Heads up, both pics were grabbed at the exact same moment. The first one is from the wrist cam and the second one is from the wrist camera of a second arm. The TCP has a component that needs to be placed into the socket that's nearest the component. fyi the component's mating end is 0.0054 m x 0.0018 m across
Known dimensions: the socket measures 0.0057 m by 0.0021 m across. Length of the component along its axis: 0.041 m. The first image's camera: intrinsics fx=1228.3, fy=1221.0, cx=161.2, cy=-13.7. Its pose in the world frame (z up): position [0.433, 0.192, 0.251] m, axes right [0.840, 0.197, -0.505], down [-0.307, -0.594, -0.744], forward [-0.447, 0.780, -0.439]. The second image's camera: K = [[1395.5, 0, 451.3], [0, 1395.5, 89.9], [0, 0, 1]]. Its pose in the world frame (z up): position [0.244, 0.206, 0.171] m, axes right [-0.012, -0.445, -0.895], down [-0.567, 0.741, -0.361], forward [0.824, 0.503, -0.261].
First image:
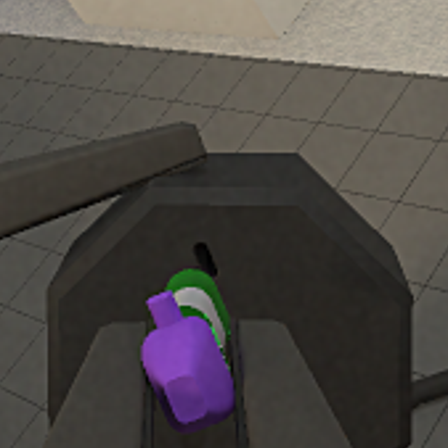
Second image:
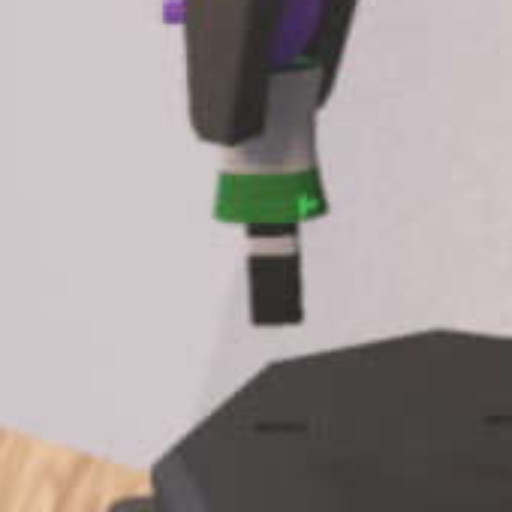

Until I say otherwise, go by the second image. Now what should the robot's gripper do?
It's lined up and straight, so slide it straight in.
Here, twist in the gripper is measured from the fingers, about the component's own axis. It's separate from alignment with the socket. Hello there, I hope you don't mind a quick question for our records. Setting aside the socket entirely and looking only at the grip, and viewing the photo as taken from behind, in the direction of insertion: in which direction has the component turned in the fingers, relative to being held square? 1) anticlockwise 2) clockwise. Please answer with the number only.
1
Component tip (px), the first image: (202, 283)
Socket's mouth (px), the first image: (205, 261)
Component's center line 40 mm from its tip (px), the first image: (186, 395)
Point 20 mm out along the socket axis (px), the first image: (199, 304)
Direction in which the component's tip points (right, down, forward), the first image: [0.08, -0.06, 0.99]
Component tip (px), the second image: (277, 322)
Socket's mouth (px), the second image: (283, 426)
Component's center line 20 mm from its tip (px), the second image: (267, 132)
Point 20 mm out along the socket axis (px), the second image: (273, 242)
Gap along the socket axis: 11 mm
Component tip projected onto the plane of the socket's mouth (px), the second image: (282, 426)
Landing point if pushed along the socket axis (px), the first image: (206, 260)
